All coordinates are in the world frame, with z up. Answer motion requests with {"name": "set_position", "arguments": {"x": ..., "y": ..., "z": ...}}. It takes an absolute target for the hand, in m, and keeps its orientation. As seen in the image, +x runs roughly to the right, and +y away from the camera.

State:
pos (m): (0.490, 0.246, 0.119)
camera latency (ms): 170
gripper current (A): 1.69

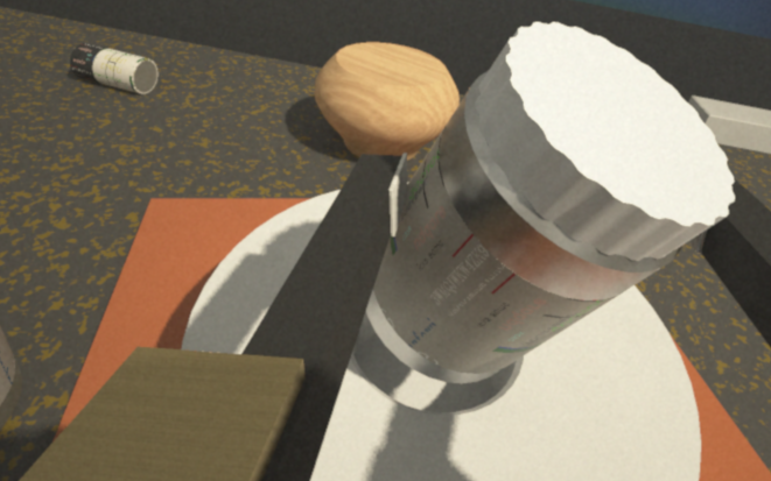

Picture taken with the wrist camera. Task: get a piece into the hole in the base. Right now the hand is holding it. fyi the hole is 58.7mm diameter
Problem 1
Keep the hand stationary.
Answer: {"name": "set_position", "arguments": {"x": 0.490, "y": 0.246, "z": 0.119}}
